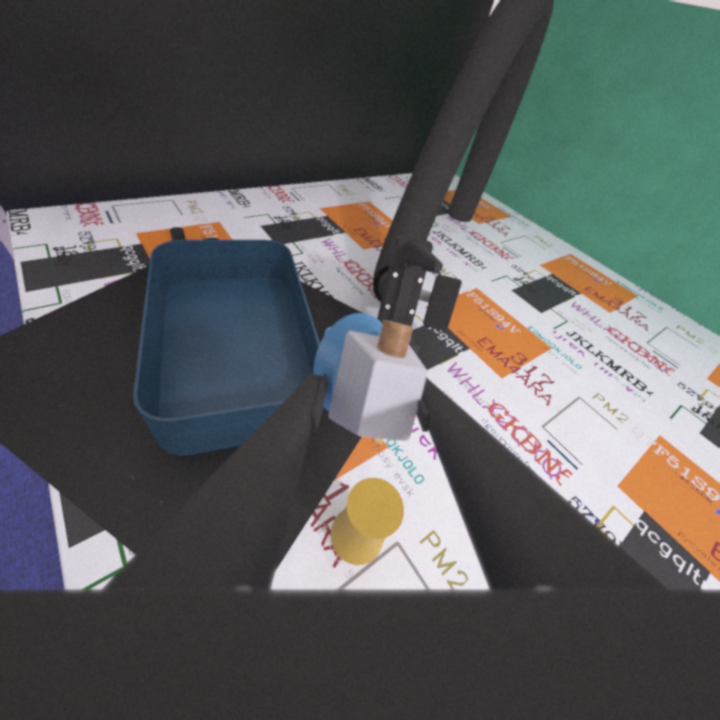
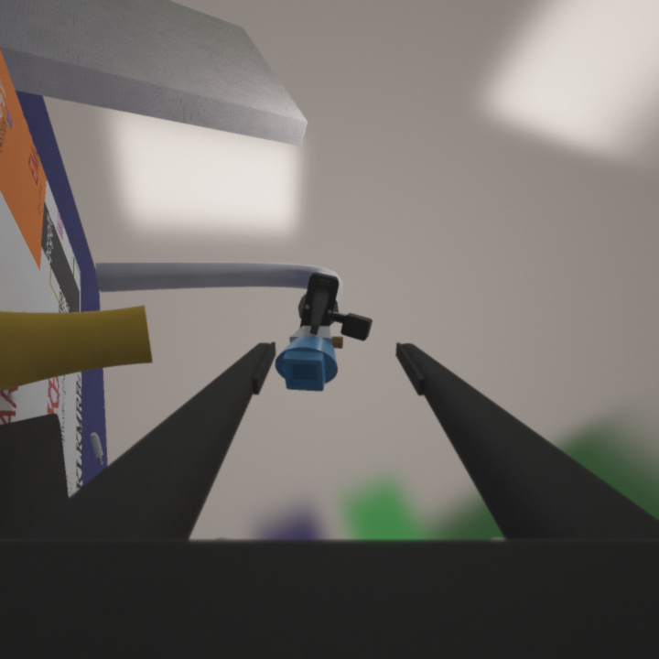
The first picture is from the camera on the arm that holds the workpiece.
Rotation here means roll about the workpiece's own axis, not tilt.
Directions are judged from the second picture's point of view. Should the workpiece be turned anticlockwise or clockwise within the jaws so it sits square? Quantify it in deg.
13° clockwise
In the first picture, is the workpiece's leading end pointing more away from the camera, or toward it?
away
